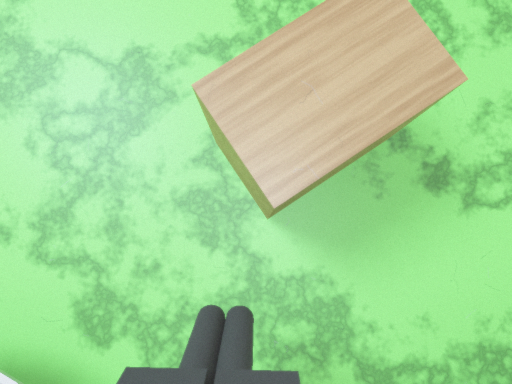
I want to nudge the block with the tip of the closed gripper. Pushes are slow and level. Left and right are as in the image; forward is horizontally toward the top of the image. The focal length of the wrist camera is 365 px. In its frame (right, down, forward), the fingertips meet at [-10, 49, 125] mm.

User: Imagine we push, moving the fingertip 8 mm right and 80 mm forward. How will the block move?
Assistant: It slides, and turns clockwise by about 20° (seen from above).

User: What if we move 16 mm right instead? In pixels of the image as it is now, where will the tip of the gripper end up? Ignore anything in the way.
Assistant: [272, 336]

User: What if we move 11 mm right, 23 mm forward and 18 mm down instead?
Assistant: [256, 263]

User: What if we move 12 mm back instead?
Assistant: [225, 371]

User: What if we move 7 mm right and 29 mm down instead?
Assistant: [249, 317]

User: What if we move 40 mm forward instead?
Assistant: [226, 220]

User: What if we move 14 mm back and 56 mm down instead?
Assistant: [234, 334]
